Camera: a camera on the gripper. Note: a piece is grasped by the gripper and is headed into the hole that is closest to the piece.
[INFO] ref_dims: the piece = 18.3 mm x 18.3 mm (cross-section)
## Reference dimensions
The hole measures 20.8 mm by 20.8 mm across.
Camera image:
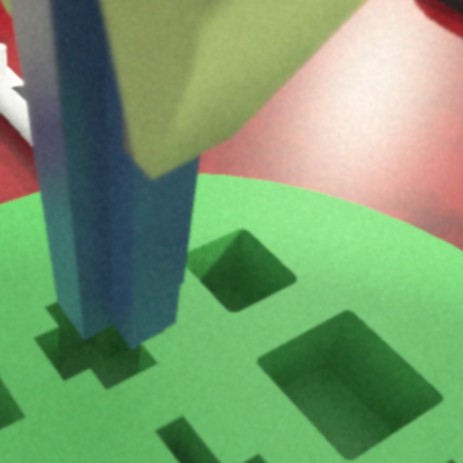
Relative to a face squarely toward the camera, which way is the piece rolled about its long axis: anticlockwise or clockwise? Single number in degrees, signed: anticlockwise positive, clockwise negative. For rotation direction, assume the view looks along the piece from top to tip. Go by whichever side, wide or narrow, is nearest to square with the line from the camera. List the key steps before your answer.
Across its tip, its midline runs from (75, 320) to (164, 270)
Square to the camera, that would run from (67, 295) to (174, 294)
So it's rolled about 33° anticlockwise
So: 33
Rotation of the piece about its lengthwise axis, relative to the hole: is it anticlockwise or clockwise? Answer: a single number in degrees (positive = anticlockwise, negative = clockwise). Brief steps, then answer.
Across its tip, its midline runs from (75, 320) to (164, 270)
Matched to the hole, that would run from (75, 320) to (164, 270)
So it's rolled about 0°
So: 0
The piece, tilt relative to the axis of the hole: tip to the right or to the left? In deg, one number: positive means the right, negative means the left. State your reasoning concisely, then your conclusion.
Tip at (120, 294)
30 mm back along its center line: (119, 169)
If it were straight, that would be at (134, 139)
The difference has a component of 12.8 px to the left
At about 8.08 px/mm, that's 12.8 / 8.08 = 1.6 mm
Its top leans asin(1.6 / 30) = 3° that way, so its tip points to the right
So: 3
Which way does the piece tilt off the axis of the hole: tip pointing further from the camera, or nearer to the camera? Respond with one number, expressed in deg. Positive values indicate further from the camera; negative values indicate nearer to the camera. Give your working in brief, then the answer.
If it were straight, the piece would be seen about 41° from end-on
It's seen about 30° from end-on
Its top leans 41 - 30 = 11° nearer to the camera, so its tip points further from the camera
So: 11
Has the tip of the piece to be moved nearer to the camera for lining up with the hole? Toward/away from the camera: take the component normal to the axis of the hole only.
No
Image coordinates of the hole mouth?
(99, 334)
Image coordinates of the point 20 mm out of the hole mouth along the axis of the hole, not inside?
(104, 255)
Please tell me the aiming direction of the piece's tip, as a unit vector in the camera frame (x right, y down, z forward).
[0.02, 0.51, 0.86]
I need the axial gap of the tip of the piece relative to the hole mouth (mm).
15.9 mm
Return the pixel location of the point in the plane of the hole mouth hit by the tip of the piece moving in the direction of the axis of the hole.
(115, 354)
